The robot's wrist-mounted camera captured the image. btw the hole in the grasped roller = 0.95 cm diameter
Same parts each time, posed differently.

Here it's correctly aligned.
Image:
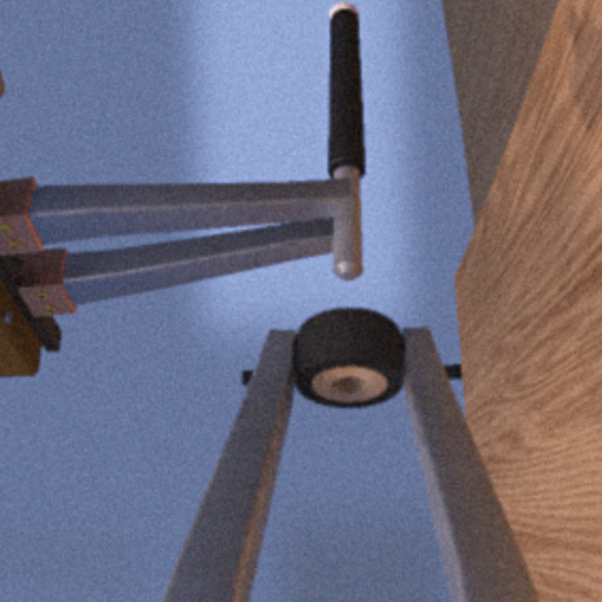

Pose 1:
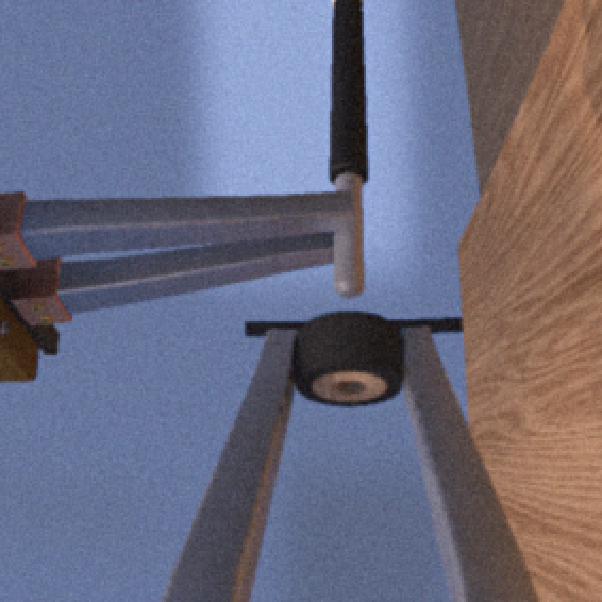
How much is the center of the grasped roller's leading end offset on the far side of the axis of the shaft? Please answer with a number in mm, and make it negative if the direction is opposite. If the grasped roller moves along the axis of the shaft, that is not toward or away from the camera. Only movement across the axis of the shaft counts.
-0.1
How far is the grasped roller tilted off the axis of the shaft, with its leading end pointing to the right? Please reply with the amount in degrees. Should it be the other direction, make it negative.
-0.1
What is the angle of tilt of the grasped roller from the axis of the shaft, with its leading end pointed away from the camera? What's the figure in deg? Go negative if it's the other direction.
+0.1
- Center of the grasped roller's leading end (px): [349, 334]
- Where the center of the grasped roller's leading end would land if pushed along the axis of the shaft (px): [349, 294]
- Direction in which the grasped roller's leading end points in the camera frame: [0.01, -0.72, 0.69]
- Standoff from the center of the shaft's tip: 13.2 mm

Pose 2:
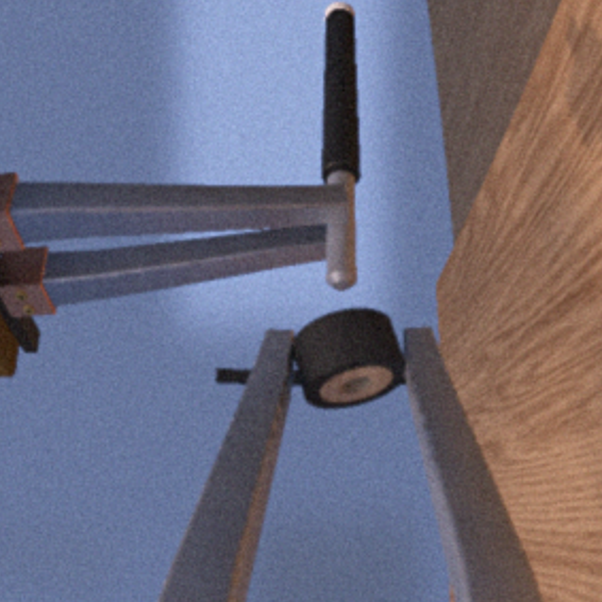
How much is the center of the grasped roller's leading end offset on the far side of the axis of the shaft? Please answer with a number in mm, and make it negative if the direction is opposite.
+3.9
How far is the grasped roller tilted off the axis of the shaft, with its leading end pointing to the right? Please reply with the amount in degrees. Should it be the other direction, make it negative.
-13.9
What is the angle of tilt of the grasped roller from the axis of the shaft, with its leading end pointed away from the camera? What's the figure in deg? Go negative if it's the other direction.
-2.8
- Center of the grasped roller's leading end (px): [341, 334]
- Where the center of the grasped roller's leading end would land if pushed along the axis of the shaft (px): [341, 293]
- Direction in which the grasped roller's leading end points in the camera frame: [-0.23, -0.68, 0.70]
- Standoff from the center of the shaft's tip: 14.2 mm

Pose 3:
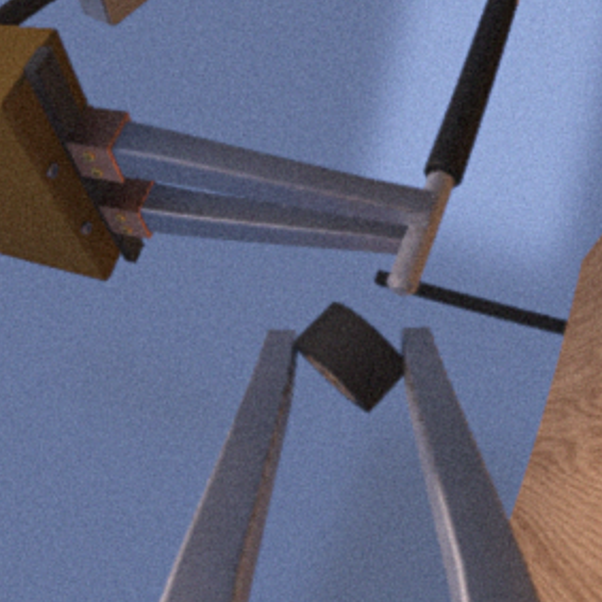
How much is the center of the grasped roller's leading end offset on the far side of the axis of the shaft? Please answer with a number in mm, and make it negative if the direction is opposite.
-1.4
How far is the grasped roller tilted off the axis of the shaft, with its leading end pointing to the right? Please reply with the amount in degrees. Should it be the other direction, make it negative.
+20.9
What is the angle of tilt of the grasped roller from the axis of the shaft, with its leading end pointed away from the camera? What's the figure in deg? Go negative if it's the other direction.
-12.1
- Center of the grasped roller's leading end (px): [370, 336]
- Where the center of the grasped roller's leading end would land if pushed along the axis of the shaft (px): [390, 286]
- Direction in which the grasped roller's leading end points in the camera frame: [0.69, -0.65, 0.32]
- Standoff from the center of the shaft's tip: 17.0 mm

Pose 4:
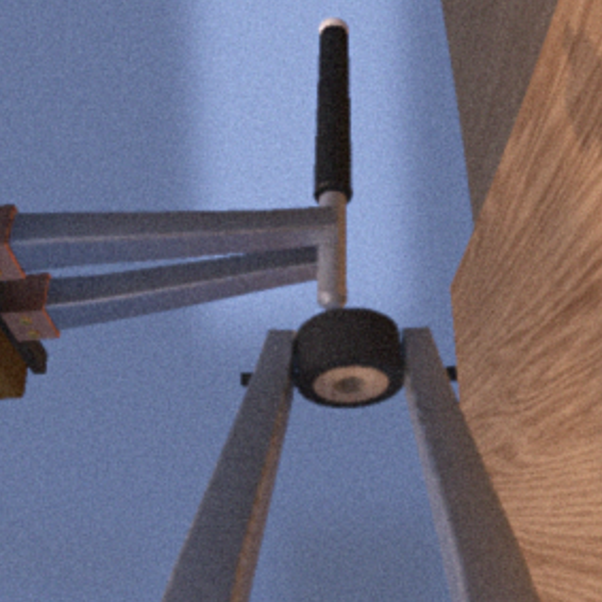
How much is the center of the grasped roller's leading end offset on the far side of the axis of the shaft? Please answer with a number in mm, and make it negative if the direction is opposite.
-3.0
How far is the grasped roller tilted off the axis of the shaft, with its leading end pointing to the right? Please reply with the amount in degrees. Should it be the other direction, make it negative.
-2.5
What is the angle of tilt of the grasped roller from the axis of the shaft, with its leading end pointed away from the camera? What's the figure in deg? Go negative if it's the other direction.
0.0
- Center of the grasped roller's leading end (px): [347, 334]
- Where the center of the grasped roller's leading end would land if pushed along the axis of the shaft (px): [347, 300]
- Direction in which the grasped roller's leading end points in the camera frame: [-0.04, -0.67, 0.75]
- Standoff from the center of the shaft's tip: 11.6 mm

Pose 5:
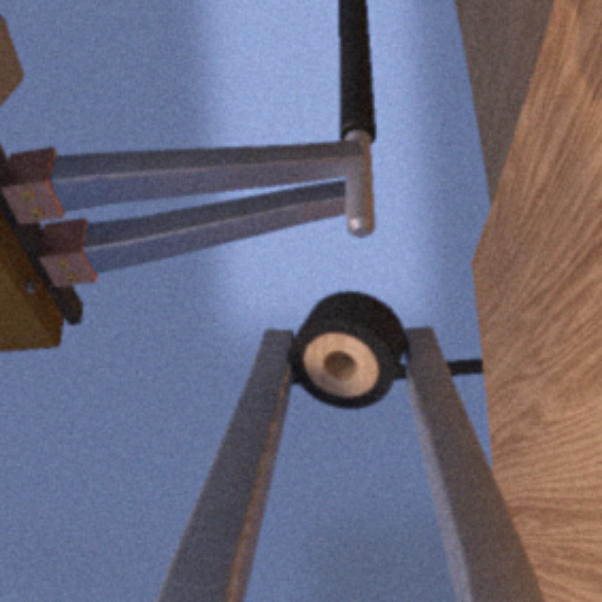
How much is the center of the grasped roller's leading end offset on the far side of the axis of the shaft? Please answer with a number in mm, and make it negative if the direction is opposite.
+5.4
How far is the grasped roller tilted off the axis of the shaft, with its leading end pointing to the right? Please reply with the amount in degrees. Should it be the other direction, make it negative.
+14.8
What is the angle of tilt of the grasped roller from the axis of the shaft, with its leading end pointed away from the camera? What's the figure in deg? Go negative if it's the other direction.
+26.2
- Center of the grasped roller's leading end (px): [356, 334]
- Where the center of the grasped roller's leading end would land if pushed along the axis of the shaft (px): [354, 244]
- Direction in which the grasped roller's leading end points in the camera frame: [0.28, -0.27, 0.92]
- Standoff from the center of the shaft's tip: 33.6 mm

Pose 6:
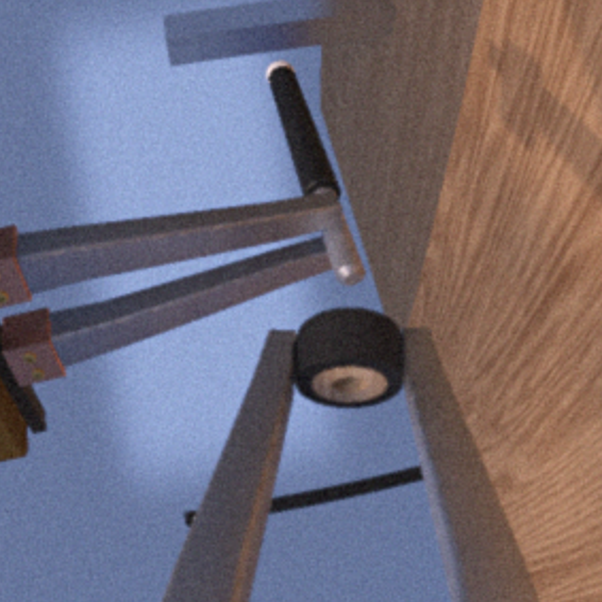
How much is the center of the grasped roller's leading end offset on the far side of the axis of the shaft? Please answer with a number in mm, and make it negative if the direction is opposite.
+2.2
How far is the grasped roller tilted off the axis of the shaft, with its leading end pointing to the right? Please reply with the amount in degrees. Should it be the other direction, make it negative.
+14.4
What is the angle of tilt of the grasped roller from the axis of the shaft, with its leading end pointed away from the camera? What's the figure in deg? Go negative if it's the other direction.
-8.2
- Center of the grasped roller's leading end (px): [348, 334]
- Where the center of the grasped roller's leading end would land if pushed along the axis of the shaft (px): [335, 290]
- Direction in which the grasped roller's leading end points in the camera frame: [0.01, -0.67, 0.75]
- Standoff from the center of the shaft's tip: 18.6 mm

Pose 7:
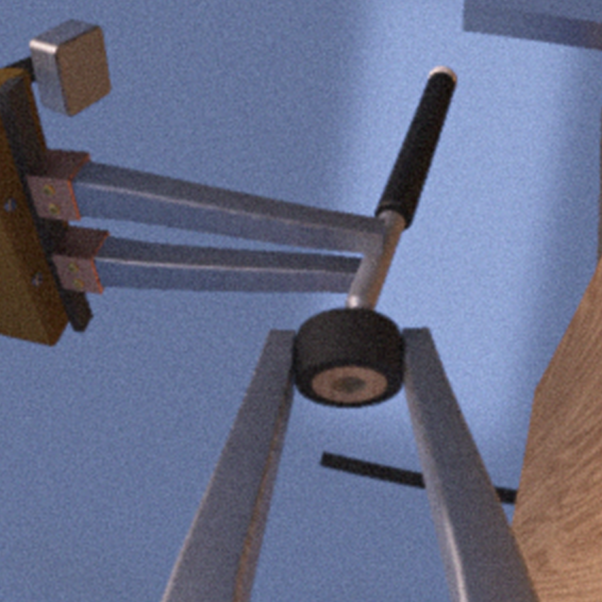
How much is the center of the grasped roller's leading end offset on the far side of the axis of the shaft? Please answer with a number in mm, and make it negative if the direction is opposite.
0.0
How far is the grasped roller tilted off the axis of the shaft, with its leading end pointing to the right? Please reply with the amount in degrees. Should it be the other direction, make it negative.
-18.1
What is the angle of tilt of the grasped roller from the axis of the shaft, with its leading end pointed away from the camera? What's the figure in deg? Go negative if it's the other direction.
-4.8
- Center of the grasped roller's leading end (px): [348, 334]
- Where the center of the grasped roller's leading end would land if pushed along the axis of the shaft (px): [357, 312]
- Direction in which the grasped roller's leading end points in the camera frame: [0.01, -0.67, 0.75]
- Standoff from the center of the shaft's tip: 8.7 mm
